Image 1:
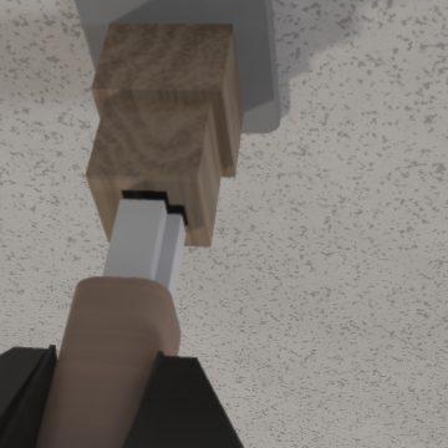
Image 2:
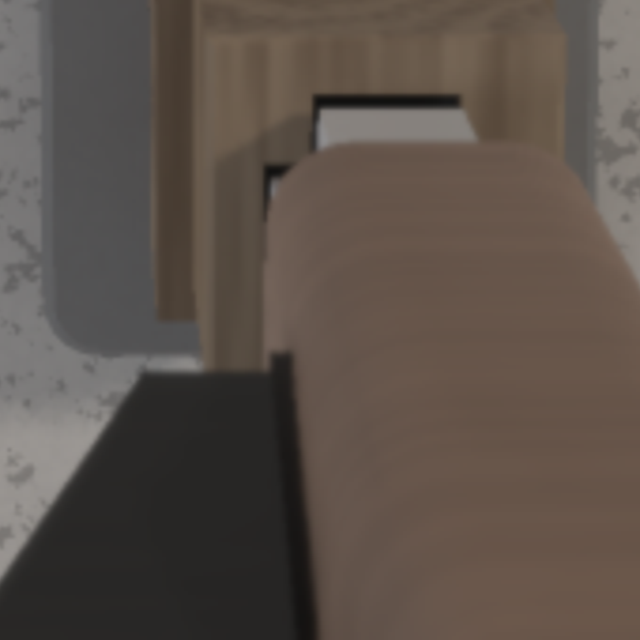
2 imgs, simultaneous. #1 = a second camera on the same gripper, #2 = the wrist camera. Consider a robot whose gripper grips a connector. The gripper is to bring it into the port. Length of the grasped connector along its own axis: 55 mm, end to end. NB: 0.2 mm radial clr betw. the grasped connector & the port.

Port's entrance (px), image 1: [150, 214]
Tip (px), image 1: [148, 222]
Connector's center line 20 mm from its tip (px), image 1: [124, 339]
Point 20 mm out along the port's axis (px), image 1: [126, 330]
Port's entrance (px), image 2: [385, 218]
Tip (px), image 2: [388, 230]
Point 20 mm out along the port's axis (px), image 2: [436, 372]
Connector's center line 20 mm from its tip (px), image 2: [440, 388]
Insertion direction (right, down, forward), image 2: [0.00, -0.14, 0.99]
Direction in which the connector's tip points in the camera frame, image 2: [0.00, -0.14, 0.99]
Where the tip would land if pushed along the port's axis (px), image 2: [385, 220]
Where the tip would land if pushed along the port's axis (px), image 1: [149, 214]
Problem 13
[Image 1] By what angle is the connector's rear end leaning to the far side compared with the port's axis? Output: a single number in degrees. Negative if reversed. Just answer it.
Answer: 0
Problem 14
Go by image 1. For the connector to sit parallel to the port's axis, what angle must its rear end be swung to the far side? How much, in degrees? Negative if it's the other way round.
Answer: 0
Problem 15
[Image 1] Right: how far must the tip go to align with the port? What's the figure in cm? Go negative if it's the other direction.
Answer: 0.0
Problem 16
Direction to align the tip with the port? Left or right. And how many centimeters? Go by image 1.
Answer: 0.0 cm
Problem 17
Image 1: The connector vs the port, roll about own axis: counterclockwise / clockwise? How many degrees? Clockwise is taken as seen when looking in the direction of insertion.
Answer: 0°
